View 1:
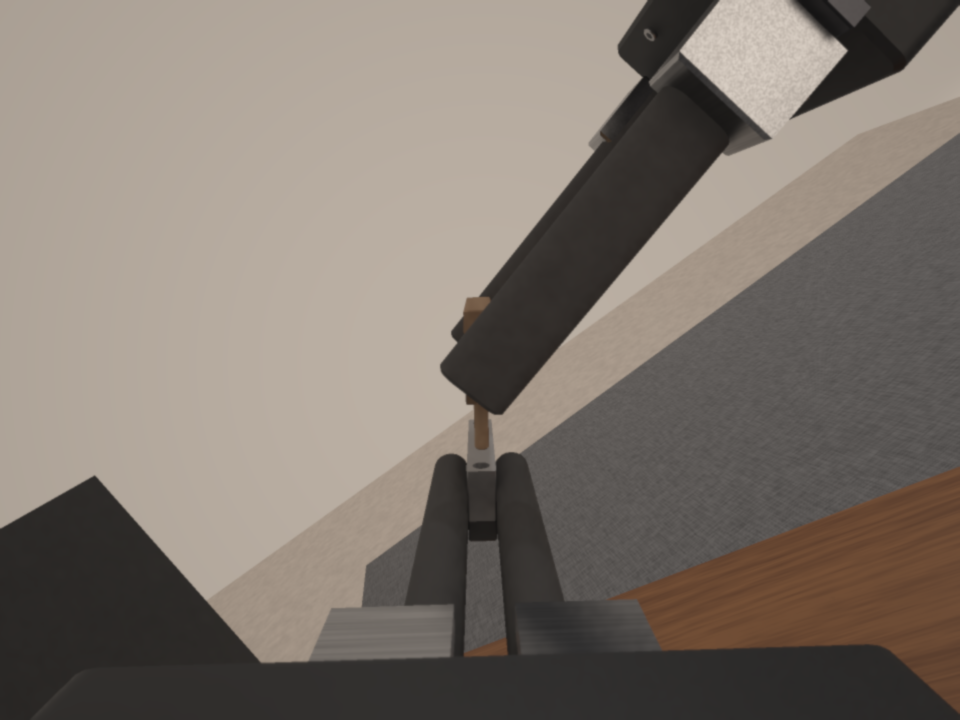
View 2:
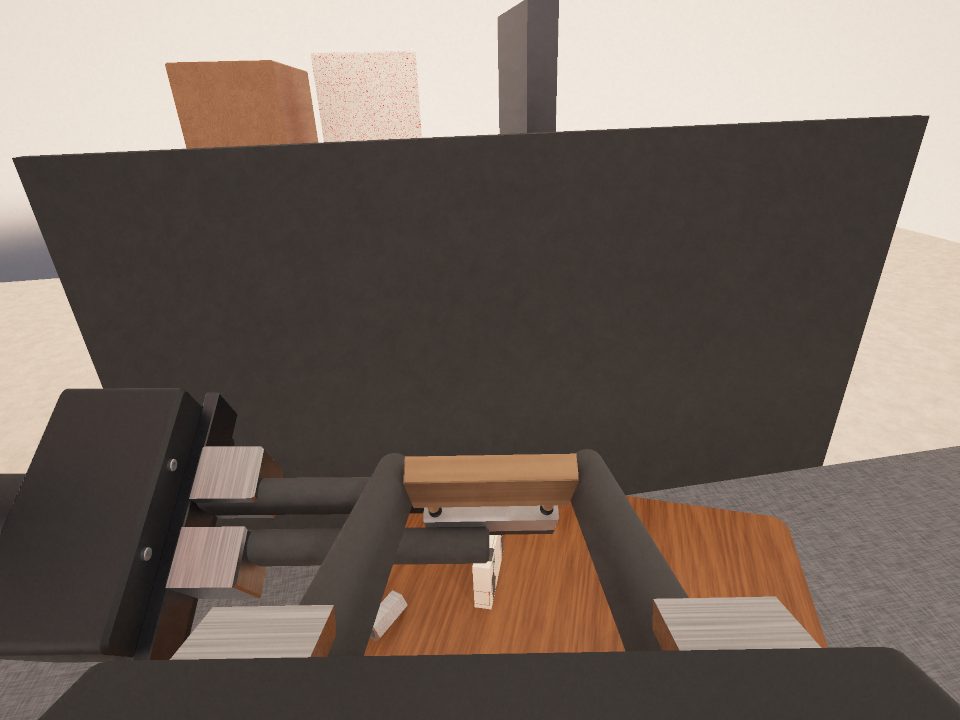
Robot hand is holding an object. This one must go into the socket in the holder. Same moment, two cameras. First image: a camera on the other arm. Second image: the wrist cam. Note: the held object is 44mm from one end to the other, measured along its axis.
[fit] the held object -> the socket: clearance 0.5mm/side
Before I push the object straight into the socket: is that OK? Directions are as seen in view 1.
Yes. It's lined up and straight, so push it straight in.
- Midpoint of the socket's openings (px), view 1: (480,441)
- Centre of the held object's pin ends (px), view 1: (481,426)
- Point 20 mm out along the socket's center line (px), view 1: (479,387)
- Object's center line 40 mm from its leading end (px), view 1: (478,314)
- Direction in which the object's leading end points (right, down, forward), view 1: [0.02, 0.98, 0.19]
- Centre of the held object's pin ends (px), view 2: (490,506)
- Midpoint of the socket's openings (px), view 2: (490,509)
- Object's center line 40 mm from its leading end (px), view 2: (490,472)
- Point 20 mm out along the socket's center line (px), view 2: (490,494)
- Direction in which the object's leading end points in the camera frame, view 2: [0.01, 0.51, 0.86]
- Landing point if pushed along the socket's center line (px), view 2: (490,510)
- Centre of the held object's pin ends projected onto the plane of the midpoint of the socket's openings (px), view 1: (481,441)
